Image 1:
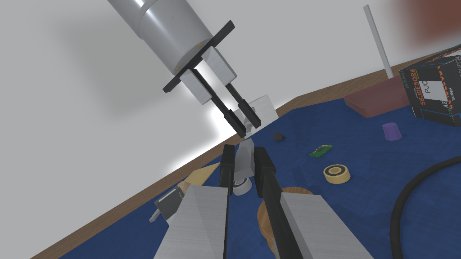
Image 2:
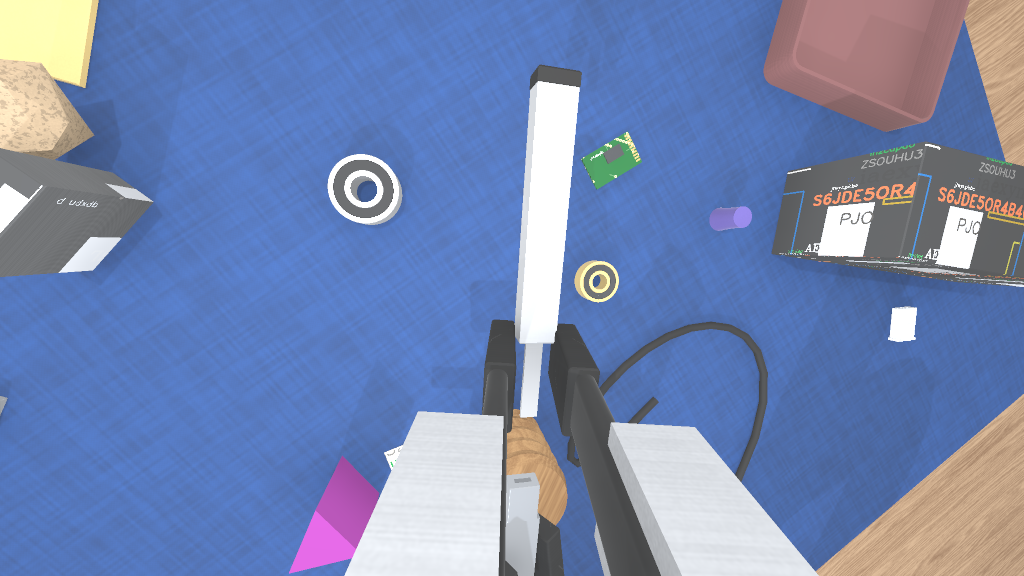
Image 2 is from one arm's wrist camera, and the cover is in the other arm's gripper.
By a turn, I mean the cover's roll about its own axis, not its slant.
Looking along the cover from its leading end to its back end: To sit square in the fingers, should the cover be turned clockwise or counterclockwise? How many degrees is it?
counterclockwise, 31.0 deg
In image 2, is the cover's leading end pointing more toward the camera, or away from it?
toward
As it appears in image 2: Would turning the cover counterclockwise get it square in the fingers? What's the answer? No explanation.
yes
